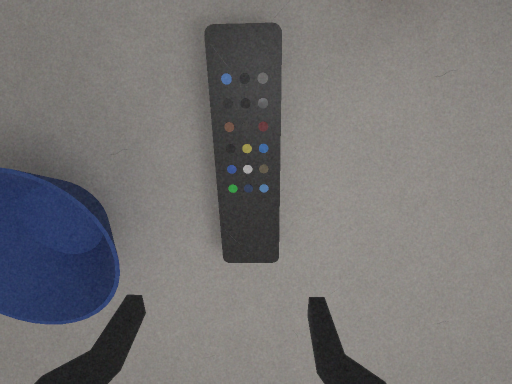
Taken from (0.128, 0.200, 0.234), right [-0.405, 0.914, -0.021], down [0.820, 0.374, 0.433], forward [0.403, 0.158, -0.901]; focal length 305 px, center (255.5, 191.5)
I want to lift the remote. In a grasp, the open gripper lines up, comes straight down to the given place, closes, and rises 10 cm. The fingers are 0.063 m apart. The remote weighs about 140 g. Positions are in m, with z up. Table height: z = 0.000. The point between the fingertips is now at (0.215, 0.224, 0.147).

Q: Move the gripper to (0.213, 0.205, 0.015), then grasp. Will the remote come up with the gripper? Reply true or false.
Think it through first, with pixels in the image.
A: Open fingertips: (181, 162) and (264, 162)
Their height above the table: 0.015 m
Way in: a finger hits the remote at (272, 158).
Answer: false

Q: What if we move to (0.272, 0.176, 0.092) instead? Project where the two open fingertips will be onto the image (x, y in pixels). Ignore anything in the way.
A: (73, 271) and (178, 272)

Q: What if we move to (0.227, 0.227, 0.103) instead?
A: (172, 257) and (291, 258)

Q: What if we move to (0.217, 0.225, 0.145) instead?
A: (146, 303) and (306, 305)

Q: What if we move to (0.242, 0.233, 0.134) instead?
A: (157, 326) and (293, 328)
